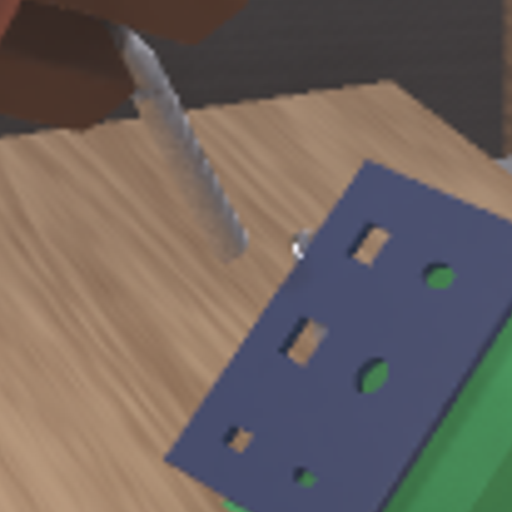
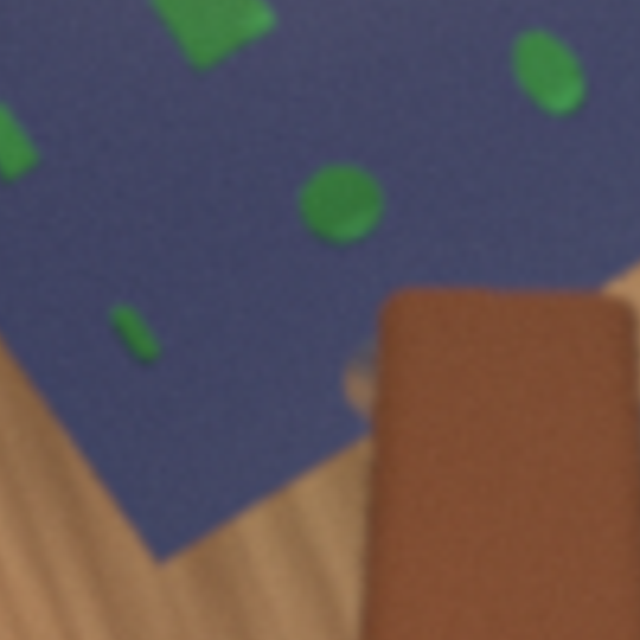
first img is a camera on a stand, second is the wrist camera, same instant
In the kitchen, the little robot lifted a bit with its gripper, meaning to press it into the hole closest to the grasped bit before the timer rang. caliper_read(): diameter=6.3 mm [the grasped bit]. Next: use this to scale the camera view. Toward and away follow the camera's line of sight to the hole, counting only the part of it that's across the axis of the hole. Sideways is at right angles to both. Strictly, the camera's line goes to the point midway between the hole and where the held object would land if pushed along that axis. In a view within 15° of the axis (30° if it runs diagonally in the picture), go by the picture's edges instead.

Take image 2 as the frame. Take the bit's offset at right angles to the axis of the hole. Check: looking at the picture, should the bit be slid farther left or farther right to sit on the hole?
Farther left

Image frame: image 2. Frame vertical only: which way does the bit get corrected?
Toward the top

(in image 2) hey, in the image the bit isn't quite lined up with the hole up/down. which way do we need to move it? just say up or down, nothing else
up
